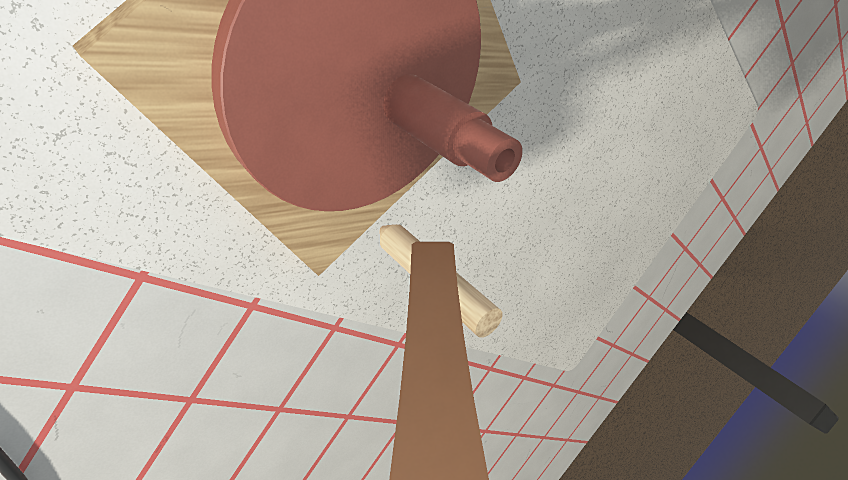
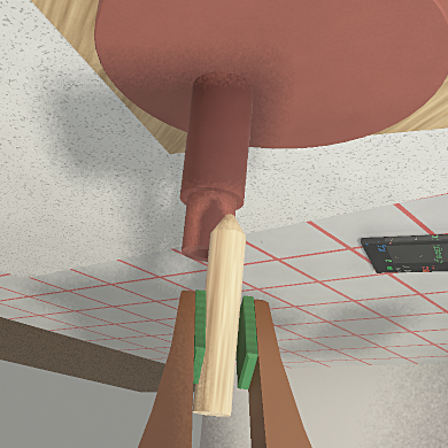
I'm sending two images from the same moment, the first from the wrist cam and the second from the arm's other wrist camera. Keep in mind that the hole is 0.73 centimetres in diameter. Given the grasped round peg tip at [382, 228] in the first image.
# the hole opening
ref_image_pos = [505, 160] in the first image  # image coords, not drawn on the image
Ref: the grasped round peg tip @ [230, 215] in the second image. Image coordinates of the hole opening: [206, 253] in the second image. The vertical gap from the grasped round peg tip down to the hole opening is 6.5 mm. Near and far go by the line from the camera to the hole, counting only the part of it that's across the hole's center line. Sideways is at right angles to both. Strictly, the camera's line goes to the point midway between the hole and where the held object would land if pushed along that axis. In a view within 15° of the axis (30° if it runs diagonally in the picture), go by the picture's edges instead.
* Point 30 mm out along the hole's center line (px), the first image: [586, 210]
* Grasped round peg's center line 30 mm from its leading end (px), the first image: [461, 298]
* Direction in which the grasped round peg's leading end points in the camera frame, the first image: [-0.59, -0.49, 0.64]
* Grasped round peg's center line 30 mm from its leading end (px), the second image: [216, 366]
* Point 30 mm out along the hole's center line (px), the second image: [194, 368]
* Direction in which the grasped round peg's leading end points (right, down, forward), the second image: [0.09, -0.95, 0.29]
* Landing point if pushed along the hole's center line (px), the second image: [232, 185]
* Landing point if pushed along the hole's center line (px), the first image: [368, 215]

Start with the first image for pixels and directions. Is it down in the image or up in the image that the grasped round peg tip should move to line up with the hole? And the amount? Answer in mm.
Up, 32 mm

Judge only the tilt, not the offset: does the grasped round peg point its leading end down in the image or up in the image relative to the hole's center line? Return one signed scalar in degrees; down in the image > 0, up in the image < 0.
0.0

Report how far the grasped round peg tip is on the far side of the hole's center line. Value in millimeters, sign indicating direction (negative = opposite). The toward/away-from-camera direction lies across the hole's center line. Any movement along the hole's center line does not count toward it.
-31

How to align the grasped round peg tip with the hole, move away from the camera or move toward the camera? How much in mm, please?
Away, 31 mm
